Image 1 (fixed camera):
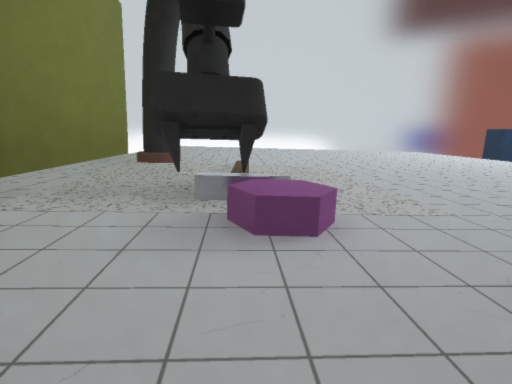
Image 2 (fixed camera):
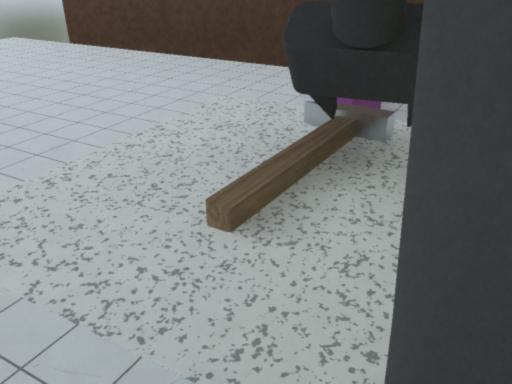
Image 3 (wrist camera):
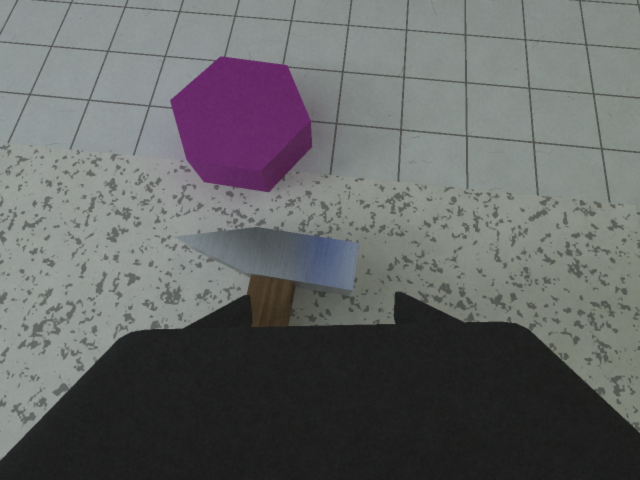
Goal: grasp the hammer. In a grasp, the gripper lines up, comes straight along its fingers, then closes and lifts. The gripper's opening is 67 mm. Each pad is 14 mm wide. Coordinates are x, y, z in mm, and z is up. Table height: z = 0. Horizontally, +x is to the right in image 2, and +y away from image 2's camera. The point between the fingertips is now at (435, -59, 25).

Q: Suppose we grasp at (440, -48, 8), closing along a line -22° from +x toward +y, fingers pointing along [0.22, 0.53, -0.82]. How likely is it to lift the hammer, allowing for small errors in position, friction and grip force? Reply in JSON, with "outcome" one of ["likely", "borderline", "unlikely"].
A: {"outcome": "unlikely"}
